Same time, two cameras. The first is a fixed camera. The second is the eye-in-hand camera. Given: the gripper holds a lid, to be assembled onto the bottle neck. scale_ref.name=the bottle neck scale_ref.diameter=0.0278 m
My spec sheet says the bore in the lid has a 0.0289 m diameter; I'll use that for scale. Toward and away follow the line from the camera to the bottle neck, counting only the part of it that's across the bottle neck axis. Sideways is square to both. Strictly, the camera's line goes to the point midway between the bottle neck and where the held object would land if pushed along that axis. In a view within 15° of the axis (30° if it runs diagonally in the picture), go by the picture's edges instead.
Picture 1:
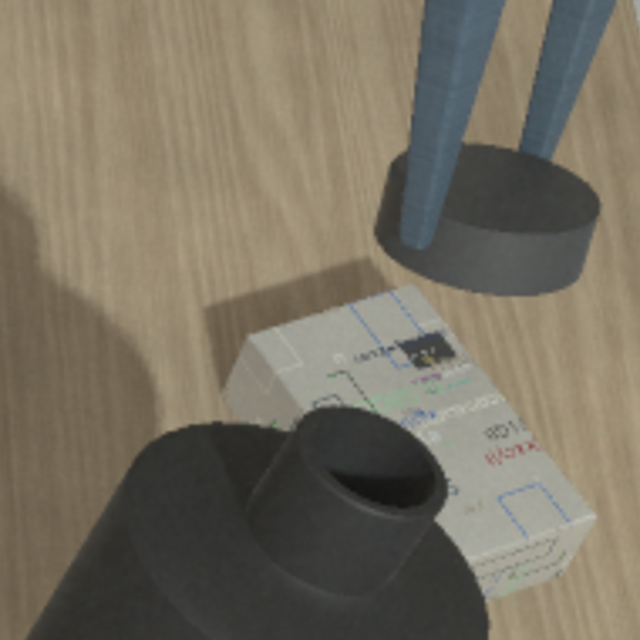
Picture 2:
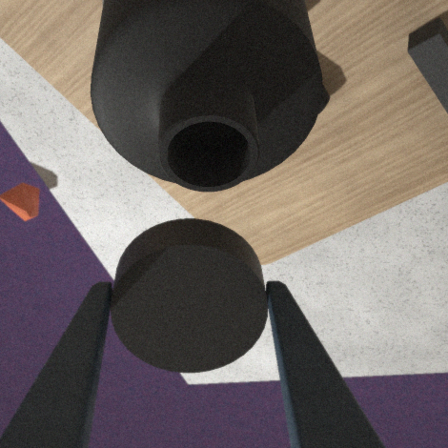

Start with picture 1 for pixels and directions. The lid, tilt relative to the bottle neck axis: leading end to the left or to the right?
Right
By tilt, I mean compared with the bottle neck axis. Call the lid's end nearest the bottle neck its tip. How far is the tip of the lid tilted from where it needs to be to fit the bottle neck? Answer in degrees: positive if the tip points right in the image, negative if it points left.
+16.3°
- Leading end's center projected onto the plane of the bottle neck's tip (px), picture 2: [188, 144]
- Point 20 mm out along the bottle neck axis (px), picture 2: [210, 206]
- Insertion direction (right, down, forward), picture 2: [-0.02, -0.74, 0.67]
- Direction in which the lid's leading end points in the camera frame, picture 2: [-0.03, -0.52, 0.85]
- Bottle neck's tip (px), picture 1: [373, 459]
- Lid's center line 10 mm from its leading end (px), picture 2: [189, 309]
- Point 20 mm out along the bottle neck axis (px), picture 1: [429, 376]
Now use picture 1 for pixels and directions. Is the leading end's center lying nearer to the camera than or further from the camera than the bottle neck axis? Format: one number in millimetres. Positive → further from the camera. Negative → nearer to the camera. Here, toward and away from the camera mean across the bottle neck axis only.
-4.3
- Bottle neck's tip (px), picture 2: [208, 155]
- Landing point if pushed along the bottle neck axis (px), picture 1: [339, 456]
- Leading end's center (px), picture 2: [189, 282]
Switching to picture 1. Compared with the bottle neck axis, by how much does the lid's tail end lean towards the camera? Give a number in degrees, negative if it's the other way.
-4.2
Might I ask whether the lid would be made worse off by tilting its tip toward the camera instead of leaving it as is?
Yes
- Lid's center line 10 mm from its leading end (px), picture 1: [492, 193]
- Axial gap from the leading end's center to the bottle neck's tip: 48.0 mm
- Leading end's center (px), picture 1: [477, 249]
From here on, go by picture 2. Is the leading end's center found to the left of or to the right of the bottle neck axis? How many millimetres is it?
Left, 5.3 mm
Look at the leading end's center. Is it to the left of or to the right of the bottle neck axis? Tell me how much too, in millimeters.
Left, 5.3 mm
